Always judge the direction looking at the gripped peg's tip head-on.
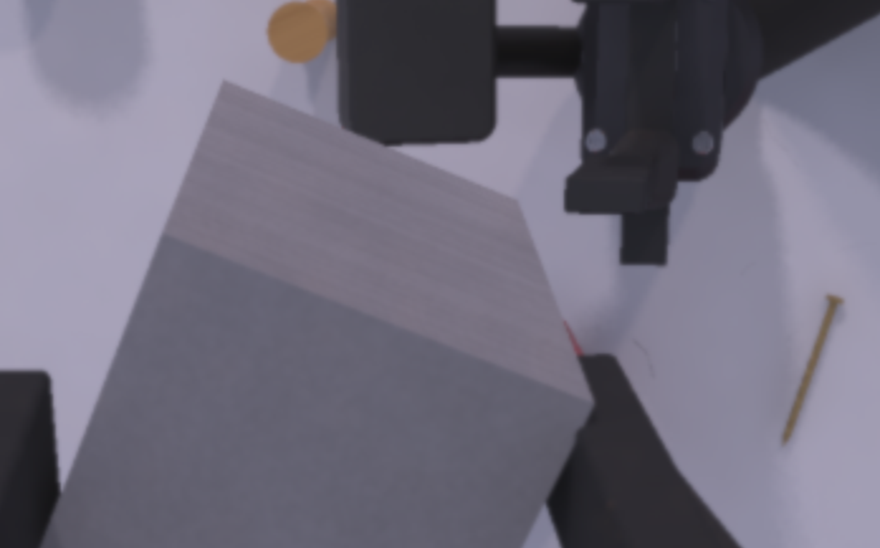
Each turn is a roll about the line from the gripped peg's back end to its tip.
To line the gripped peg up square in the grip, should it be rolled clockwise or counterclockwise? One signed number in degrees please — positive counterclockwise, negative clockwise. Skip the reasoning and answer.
-23
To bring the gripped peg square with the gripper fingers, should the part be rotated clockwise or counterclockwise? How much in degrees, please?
clockwise, 23°
